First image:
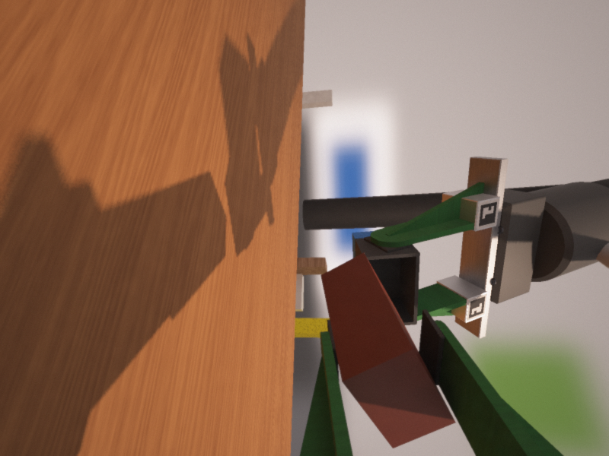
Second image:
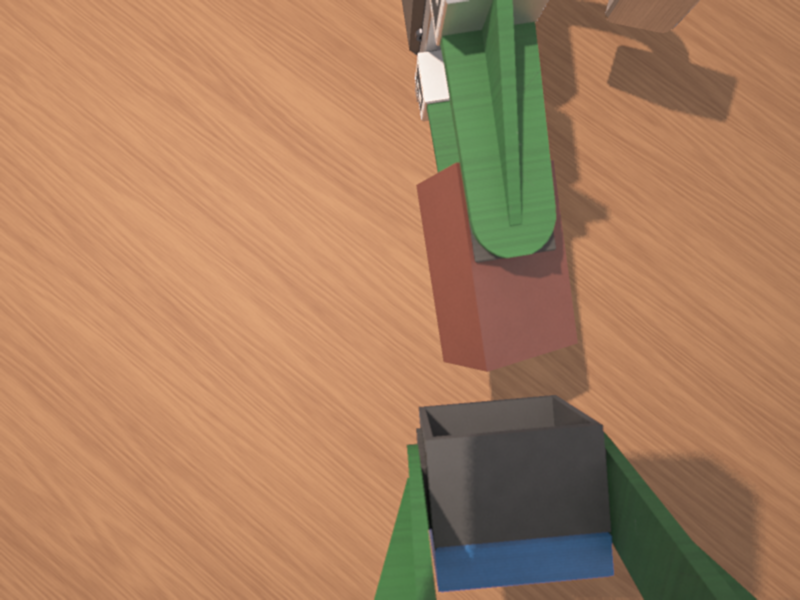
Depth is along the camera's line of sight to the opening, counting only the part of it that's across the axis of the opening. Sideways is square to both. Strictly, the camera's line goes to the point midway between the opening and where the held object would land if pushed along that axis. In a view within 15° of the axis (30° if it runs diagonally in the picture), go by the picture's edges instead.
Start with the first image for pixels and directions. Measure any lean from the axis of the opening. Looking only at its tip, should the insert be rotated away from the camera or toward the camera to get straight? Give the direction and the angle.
Away from the camera, 5°
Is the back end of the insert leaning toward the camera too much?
No
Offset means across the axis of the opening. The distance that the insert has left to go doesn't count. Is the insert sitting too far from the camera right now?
No
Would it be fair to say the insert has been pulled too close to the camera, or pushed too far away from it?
pulled
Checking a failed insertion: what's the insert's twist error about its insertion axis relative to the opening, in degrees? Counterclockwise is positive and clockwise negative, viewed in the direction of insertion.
26°
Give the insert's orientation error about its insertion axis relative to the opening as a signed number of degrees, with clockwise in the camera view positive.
-26°
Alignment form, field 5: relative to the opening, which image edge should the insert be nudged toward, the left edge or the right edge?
Right edge
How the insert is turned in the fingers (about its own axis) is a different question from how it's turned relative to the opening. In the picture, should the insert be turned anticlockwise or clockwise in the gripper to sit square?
clockwise
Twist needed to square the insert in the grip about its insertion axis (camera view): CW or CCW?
CW
